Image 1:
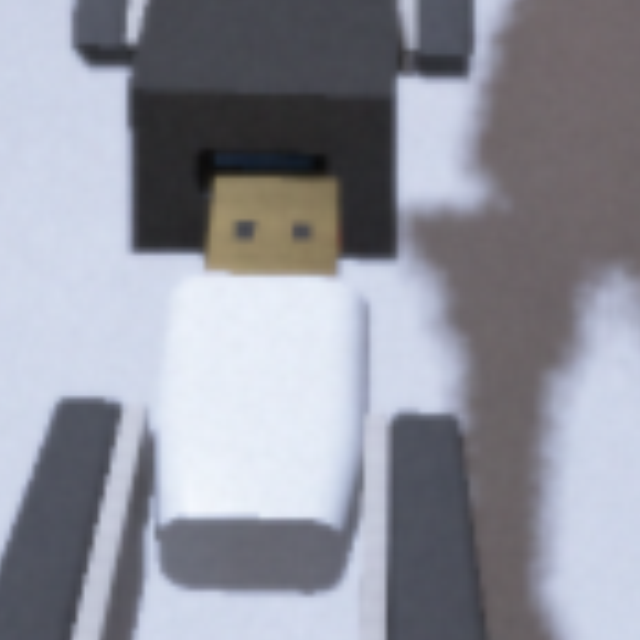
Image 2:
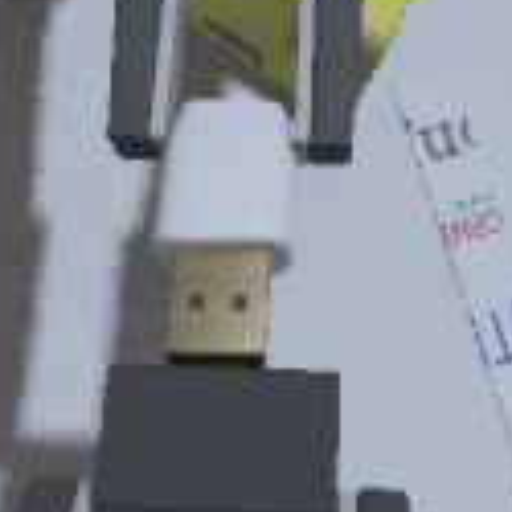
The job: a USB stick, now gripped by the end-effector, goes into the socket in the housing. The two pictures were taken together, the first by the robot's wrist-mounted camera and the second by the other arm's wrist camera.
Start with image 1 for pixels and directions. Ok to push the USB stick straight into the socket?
No. Tilt the USB stick's tail end 9° towards the camera, pivoting on its leading end. Shift the USB stick 1.6 mm left. Then guide it straight in.
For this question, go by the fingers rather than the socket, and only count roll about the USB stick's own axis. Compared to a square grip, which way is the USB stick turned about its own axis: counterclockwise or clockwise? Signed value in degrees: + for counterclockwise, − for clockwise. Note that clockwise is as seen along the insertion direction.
0
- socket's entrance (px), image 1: (262, 175)
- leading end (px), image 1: (277, 193)
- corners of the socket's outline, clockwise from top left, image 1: (196, 149), (328, 153), (328, 202), (197, 197)
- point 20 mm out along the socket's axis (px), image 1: (243, 357)
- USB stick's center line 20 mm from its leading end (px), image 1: (262, 409)
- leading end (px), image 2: (215, 362)
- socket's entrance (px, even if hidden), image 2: (227, 386)
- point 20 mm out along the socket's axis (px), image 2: (239, 204)
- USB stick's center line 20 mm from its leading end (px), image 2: (228, 195)
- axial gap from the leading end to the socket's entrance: 2.3 mm
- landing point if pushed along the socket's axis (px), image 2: (214, 385)
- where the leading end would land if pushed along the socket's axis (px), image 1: (279, 174)
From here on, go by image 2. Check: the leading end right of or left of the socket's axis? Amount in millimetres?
1.6 mm left
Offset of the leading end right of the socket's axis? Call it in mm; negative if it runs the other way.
-1.6
